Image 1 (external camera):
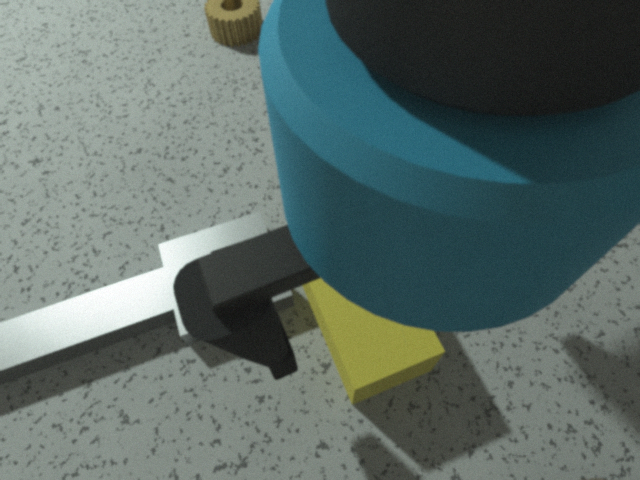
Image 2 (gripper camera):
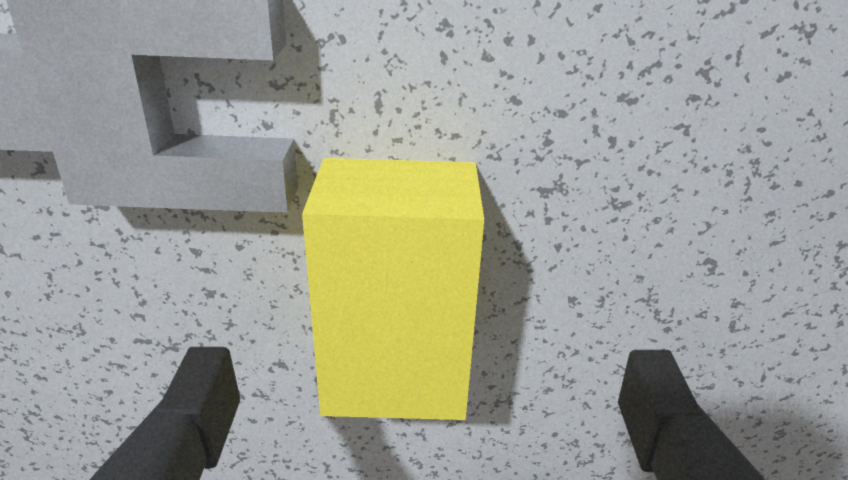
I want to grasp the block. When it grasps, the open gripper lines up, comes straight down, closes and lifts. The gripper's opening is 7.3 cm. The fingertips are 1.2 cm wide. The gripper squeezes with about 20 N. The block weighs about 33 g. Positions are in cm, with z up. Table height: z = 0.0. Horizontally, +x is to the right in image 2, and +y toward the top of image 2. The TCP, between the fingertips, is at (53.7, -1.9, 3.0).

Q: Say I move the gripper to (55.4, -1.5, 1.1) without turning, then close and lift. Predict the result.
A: A finger hits the block on the way in.

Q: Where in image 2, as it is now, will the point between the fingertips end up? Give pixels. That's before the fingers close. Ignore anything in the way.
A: (511, 300)

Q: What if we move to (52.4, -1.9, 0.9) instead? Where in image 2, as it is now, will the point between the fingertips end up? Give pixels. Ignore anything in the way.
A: (372, 307)

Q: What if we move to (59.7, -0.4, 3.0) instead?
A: (774, 315)

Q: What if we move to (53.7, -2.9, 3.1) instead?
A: (428, 417)
